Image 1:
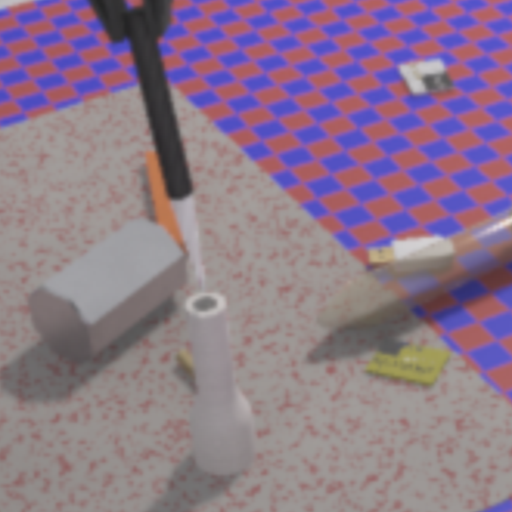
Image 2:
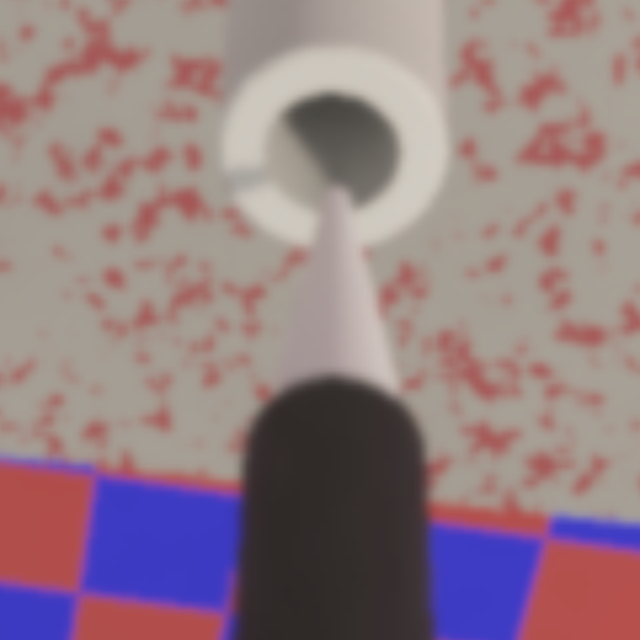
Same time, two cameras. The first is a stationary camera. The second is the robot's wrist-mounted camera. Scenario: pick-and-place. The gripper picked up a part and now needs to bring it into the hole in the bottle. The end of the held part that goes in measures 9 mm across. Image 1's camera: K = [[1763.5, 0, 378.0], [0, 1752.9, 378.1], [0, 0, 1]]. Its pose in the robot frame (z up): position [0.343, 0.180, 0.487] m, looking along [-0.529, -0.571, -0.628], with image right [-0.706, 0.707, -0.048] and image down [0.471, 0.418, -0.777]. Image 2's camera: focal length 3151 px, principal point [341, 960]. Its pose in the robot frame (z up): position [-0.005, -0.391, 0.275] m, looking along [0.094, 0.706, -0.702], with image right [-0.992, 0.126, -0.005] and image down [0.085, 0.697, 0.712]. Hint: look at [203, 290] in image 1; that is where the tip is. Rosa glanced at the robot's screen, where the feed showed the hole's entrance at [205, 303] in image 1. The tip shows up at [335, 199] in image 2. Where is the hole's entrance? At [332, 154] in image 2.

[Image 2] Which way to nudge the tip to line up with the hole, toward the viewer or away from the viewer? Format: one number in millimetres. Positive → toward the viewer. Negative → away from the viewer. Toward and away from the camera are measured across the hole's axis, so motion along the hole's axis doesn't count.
-0.2
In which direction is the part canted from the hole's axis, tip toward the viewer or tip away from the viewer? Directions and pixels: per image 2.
Away
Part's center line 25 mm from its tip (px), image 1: [189, 233]
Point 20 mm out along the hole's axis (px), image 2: [329, 315]
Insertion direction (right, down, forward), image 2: [0.01, -0.71, 0.70]
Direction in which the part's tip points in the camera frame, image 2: [0.00, -0.56, 0.83]
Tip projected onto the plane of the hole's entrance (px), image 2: [336, 151]
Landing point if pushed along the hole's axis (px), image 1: [205, 303]
